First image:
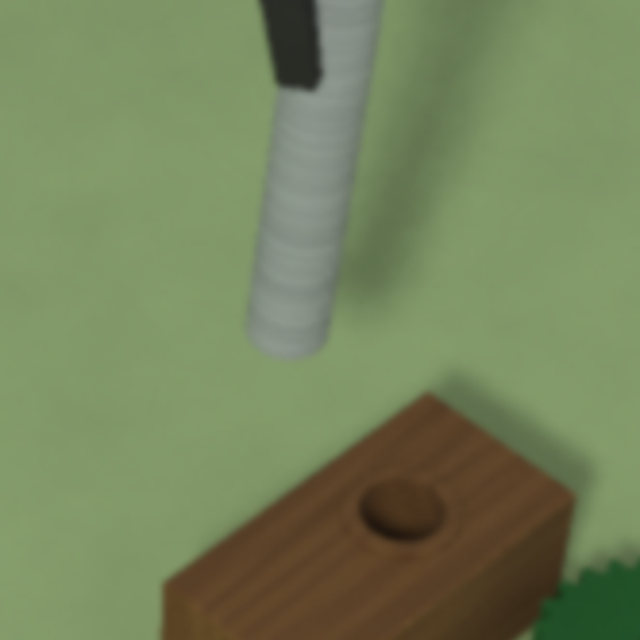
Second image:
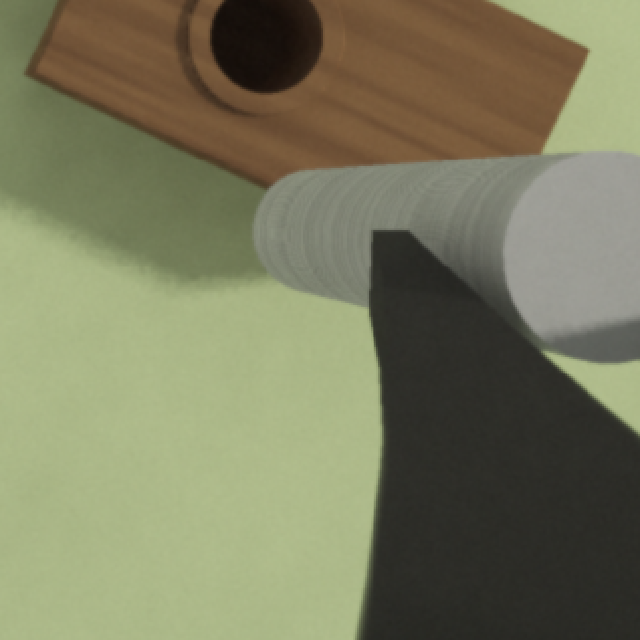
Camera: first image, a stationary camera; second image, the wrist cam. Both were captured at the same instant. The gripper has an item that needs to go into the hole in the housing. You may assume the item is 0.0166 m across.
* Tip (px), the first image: [287, 328]
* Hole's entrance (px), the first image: [402, 509]
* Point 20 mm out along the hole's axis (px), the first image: [410, 442]
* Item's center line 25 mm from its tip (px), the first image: [300, 238]
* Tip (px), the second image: [313, 231]
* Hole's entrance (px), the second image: [266, 37]
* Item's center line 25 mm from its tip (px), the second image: [361, 235]
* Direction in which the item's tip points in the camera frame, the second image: [-0.05, 0.02, 1.00]
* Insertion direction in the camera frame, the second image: [-0.02, -0.04, 1.00]
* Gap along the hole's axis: 41.1 mm
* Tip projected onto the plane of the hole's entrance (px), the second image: [260, 210]
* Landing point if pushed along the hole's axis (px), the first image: [276, 472]
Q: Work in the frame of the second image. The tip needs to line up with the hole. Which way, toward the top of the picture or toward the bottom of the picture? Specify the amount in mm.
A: 27.4 mm up
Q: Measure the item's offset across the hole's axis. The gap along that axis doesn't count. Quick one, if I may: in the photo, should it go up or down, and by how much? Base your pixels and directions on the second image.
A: Up, 27.4 mm
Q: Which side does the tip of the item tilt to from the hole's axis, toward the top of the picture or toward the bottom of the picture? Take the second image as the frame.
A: Down
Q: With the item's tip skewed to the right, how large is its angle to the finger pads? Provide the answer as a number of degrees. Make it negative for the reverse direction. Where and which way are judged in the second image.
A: -3
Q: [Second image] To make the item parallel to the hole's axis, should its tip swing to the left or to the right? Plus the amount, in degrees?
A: 1 degree right
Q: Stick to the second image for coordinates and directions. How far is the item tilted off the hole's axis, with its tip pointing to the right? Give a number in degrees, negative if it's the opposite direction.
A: -1
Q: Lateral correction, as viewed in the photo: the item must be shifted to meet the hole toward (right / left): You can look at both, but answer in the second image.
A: Right
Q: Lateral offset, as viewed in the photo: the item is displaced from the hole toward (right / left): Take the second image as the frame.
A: Left
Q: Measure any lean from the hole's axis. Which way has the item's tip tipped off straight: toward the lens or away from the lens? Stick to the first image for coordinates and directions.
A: Away from the lens, by 2°.
